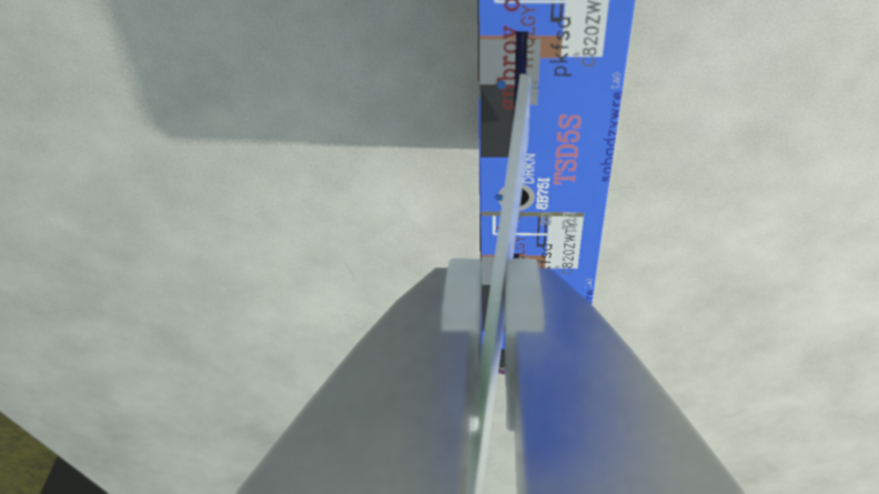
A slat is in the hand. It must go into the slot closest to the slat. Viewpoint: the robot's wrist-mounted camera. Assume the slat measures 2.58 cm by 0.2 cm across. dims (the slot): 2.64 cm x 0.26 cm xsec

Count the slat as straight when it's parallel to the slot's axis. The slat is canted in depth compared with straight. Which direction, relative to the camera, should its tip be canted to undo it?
Away from the camera

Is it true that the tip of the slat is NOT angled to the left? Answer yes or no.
yes

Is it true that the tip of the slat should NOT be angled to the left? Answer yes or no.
no

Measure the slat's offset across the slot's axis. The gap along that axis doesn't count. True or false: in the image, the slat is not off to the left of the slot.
True

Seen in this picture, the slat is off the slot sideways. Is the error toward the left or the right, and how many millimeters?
Toward the right, 1 mm

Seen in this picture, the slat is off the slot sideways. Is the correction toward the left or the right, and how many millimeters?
Toward the left, 1 mm
